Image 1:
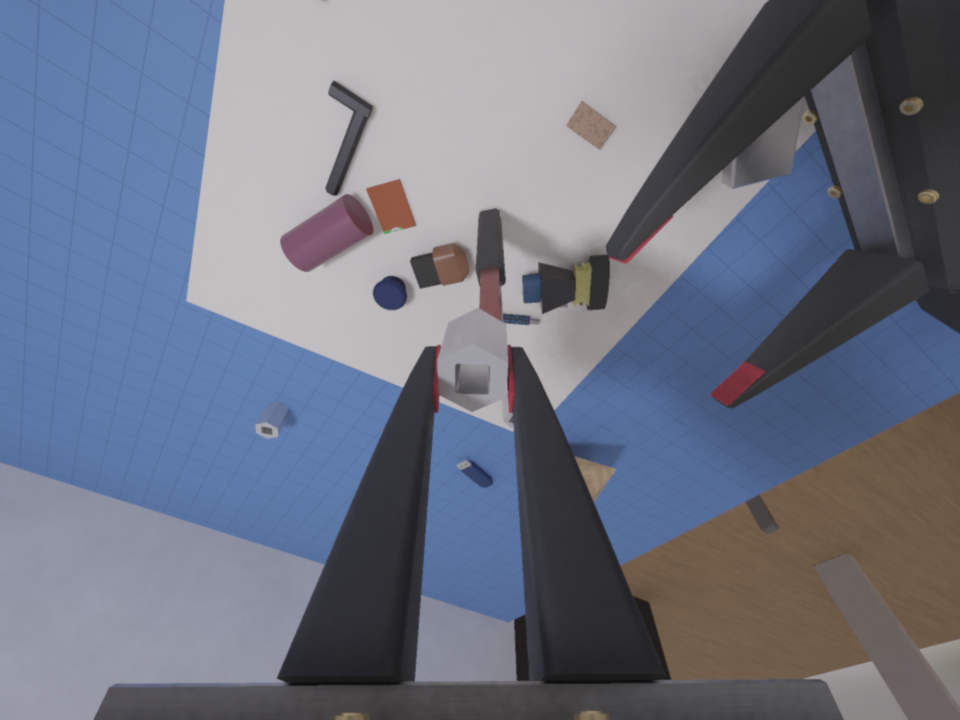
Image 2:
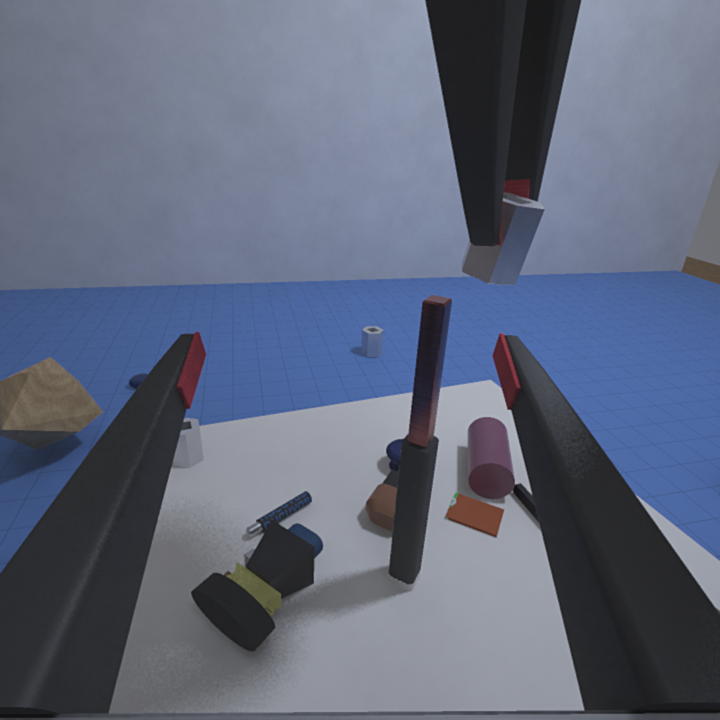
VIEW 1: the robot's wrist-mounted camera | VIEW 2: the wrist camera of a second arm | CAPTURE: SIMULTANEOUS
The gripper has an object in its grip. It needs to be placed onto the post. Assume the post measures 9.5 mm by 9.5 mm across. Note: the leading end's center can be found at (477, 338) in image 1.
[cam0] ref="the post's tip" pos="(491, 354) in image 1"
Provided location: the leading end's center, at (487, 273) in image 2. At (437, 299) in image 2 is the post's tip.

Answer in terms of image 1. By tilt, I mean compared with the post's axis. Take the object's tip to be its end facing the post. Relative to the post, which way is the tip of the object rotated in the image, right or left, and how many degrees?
Right, 2 degrees
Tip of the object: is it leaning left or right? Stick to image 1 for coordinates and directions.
Right.
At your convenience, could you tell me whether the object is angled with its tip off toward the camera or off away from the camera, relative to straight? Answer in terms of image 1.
Away
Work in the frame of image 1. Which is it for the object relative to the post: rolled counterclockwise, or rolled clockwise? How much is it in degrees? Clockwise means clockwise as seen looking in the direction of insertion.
13° clockwise
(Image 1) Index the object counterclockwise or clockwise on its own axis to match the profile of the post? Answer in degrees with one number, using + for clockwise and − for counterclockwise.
-13
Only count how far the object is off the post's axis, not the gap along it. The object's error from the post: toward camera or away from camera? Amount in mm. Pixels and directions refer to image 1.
Toward camera, 16.6 mm.
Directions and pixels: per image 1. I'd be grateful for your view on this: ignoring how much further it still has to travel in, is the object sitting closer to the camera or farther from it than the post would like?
closer
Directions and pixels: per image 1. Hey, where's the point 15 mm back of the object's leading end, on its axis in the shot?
(474, 358)
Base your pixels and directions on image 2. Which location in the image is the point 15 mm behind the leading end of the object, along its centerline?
(501, 234)
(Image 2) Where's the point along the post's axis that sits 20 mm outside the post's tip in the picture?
(443, 248)
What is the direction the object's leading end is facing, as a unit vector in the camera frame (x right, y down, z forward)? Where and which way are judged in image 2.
[-0.19, 0.85, 0.50]
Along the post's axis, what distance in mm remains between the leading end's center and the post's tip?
12.9 mm
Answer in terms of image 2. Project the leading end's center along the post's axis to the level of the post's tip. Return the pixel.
(482, 306)
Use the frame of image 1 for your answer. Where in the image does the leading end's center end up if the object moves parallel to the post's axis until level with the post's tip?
(477, 318)
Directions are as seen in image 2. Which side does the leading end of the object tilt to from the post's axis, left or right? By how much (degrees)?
9° left
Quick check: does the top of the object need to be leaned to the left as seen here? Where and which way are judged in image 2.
Yes.
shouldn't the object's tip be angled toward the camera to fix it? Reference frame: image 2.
yes
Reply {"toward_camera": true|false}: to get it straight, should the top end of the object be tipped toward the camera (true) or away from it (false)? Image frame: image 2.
{"toward_camera": false}
